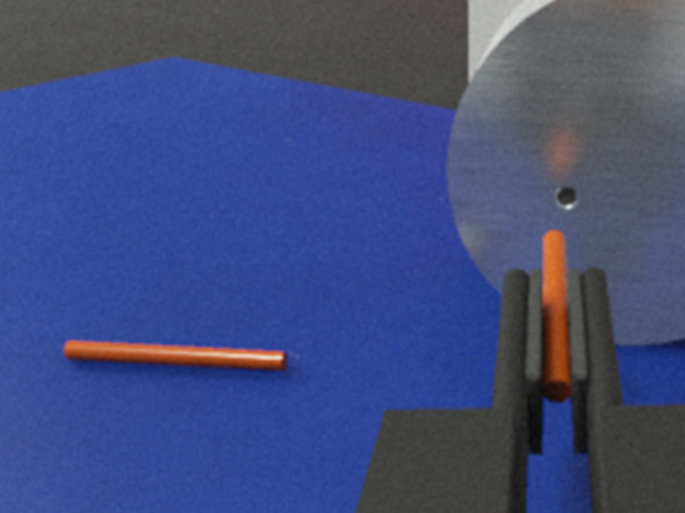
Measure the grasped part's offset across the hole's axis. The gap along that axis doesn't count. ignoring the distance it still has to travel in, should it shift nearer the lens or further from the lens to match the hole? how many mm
nearer the lens, 1.6 mm
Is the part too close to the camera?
No.
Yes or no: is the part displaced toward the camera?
No
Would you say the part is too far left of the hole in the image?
Yes
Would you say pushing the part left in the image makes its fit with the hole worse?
Yes
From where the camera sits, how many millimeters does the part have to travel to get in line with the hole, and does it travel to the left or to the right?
2.0 mm, to the right
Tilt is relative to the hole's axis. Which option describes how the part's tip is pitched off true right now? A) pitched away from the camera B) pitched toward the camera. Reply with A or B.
B
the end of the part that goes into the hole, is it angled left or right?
left
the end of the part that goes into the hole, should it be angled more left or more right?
right
